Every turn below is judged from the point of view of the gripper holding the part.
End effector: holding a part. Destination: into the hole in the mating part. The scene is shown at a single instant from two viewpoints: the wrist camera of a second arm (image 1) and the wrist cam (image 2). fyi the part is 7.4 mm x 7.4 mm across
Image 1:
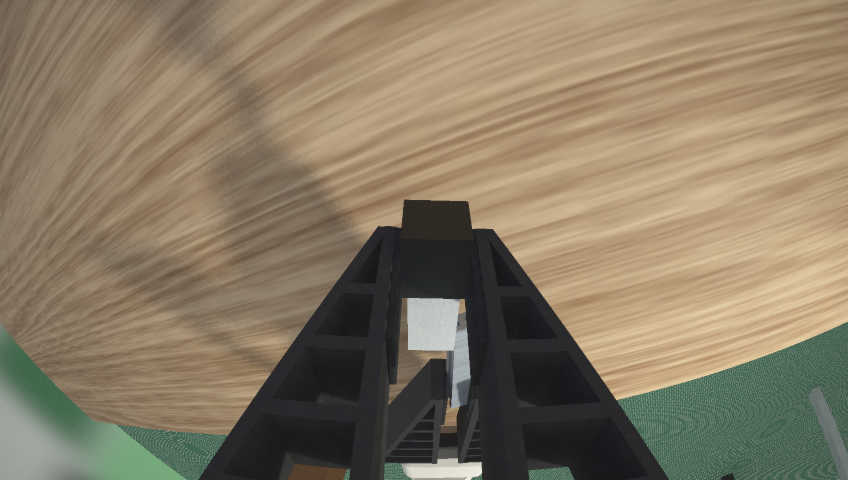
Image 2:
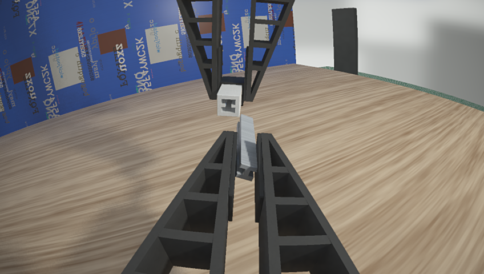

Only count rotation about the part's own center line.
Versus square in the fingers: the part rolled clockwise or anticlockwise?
clockwise
